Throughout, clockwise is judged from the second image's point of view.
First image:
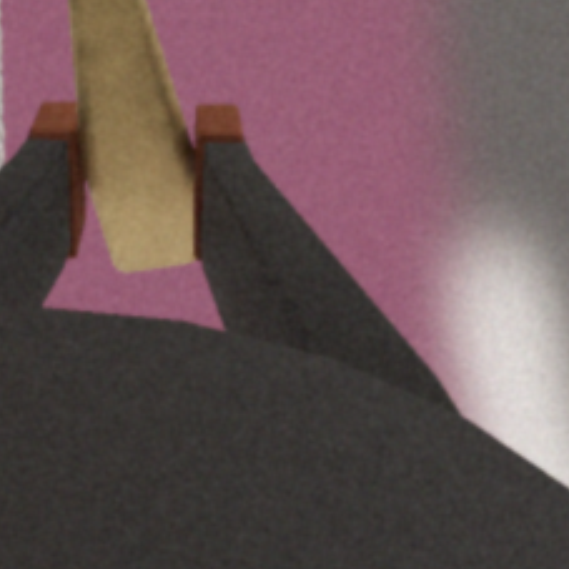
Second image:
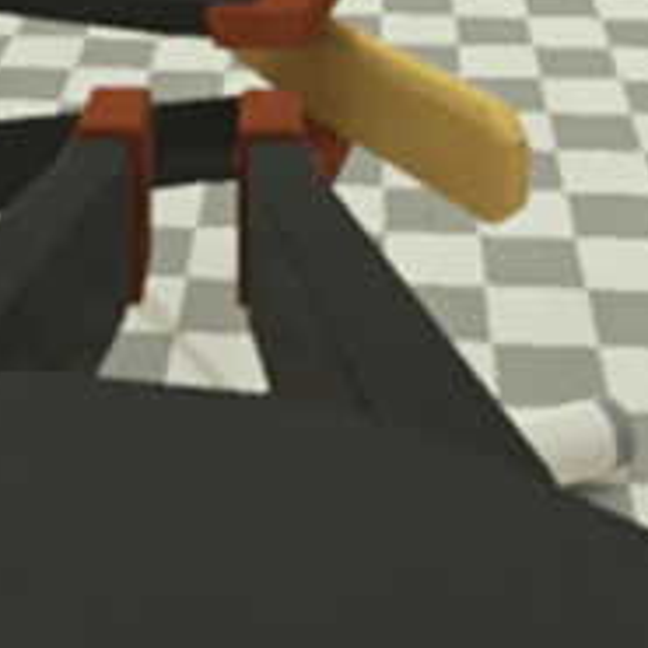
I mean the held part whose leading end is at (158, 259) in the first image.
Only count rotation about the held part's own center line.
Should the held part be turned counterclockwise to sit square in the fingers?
Yes
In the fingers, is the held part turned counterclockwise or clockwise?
Clockwise
